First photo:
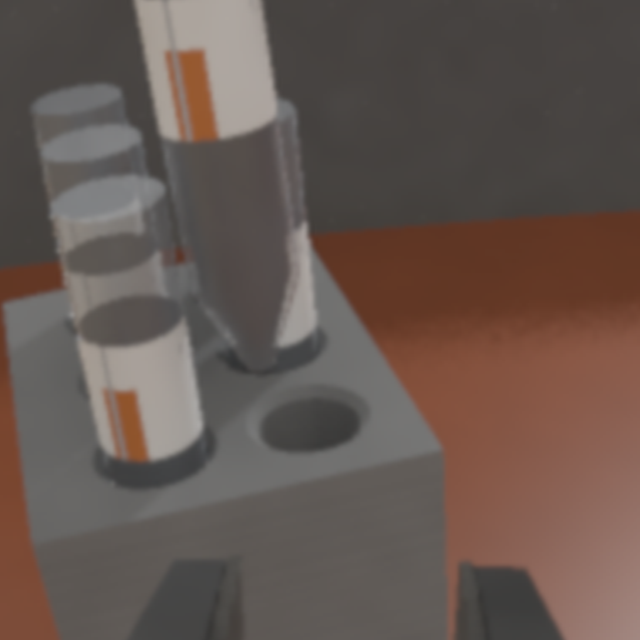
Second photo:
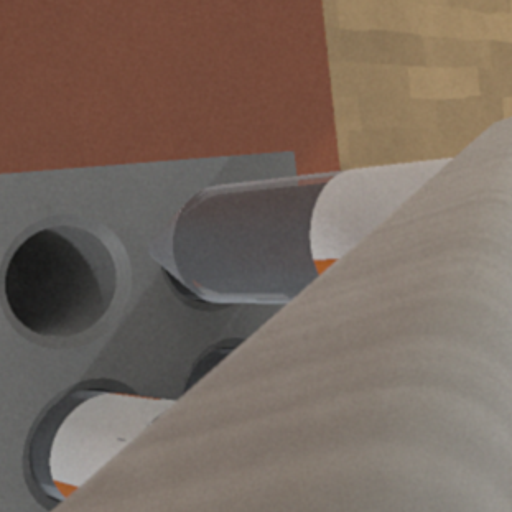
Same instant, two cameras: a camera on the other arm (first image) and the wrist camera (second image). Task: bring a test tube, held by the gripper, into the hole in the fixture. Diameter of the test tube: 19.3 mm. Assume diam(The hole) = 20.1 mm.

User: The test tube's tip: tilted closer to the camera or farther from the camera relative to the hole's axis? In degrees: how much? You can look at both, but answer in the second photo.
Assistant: Closer, 2.4°
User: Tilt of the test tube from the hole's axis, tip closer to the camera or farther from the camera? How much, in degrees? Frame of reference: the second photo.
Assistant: Closer, 2.4°
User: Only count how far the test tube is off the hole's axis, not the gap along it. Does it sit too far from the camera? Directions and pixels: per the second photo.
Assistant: Yes.
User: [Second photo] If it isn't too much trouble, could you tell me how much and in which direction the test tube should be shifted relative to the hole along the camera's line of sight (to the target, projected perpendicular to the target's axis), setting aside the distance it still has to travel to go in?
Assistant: 8.1 mm toward the camera
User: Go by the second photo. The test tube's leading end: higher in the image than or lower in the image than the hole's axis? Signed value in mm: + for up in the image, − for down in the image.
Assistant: 5.2
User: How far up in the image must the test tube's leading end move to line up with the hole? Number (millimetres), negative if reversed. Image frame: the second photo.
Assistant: -5.2
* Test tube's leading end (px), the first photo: (260, 365)
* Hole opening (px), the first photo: (308, 417)
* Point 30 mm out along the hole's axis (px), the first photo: (293, 278)
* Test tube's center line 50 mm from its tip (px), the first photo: (215, 104)
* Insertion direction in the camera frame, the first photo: [0.07, 0.80, 0.60]
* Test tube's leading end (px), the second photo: (160, 246)
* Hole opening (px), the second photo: (69, 280)
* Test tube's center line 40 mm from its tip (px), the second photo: (322, 238)
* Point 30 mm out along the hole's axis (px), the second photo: (163, 278)
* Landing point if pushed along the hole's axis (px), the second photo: (111, 250)
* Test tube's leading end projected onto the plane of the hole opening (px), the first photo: (270, 438)
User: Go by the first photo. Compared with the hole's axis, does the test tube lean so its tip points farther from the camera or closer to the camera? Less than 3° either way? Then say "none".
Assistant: none
